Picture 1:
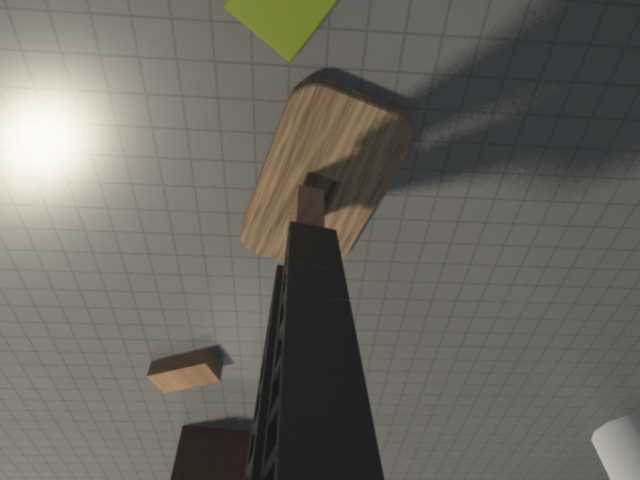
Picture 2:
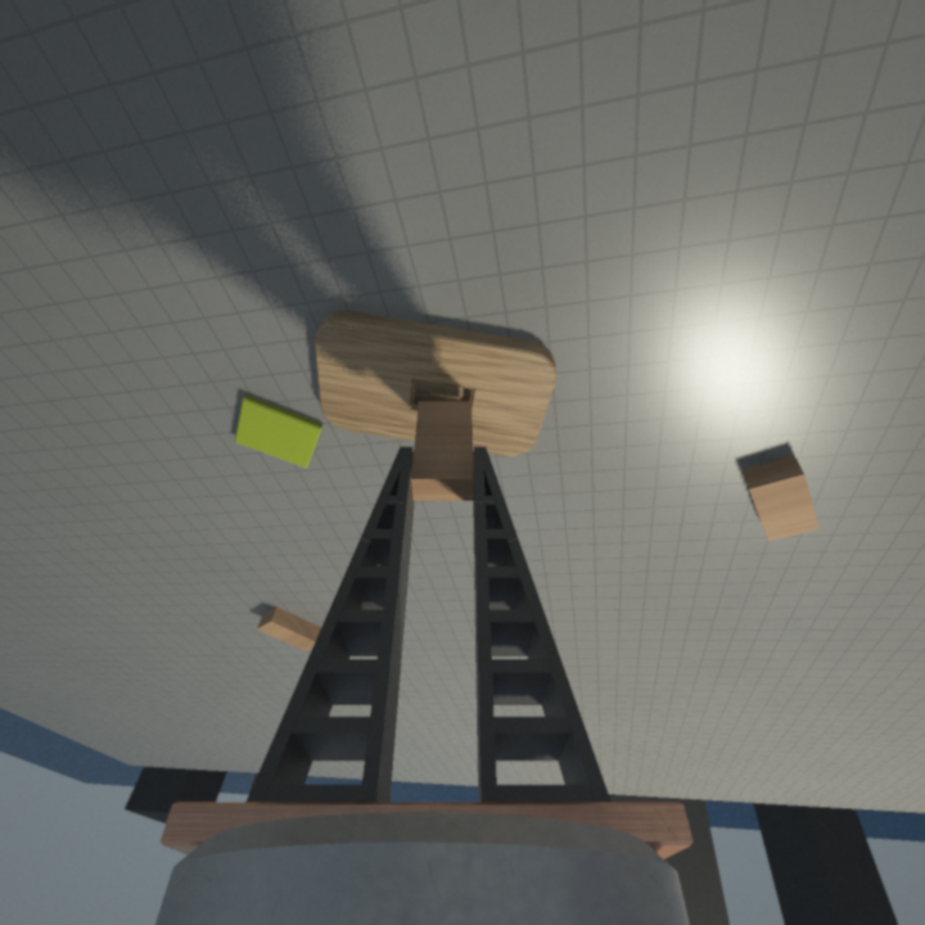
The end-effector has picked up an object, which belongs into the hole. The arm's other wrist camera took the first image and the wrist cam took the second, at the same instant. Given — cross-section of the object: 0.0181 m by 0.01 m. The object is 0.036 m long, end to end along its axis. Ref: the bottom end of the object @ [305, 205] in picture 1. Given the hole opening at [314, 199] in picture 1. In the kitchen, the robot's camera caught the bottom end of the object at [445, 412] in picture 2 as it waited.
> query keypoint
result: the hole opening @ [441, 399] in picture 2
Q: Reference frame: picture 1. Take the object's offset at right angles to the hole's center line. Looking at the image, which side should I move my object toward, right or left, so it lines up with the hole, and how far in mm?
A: Right, 4 mm

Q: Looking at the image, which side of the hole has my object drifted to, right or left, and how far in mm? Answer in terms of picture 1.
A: Left, 4 mm

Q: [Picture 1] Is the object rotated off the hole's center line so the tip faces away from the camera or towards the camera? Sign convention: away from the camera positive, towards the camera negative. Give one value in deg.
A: -5

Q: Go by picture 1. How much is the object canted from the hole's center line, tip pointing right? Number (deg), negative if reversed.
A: 1

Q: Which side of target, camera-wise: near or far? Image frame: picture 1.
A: Far.

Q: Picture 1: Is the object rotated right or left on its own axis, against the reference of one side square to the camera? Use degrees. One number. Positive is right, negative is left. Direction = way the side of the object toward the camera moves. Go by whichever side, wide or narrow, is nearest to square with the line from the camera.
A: 12

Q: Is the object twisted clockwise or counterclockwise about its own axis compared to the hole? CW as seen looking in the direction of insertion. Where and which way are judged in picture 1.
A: counterclockwise

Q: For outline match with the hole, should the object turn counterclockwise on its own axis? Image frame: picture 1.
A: no
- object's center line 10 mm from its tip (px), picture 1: [305, 222]
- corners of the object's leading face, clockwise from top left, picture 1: [298, 184], [324, 190], [312, 224], [288, 219]
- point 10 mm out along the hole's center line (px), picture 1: [315, 213]
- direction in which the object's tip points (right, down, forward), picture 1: [0.00, -0.72, 0.70]
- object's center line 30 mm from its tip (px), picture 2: [443, 476]
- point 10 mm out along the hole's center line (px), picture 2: [438, 418]
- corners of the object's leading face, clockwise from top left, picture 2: [418, 401], [471, 401], [471, 423], [420, 423]
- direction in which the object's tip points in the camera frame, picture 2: [0.00, -0.72, 0.70]
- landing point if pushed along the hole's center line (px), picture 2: [446, 406]
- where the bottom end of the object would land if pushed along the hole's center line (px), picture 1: [305, 200]

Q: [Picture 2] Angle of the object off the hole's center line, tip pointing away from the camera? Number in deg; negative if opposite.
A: 1

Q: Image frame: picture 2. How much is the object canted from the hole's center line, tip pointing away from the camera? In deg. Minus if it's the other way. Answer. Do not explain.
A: 1
